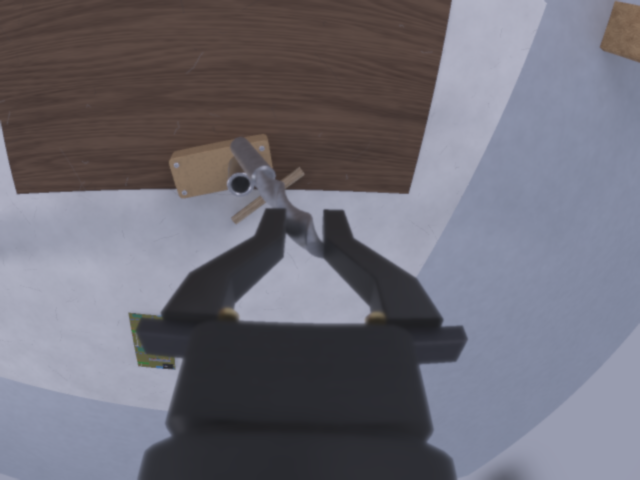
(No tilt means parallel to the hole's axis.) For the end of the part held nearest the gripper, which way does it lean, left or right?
right
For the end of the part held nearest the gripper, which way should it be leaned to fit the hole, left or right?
left
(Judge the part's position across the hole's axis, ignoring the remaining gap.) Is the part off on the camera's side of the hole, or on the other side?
the camera's side
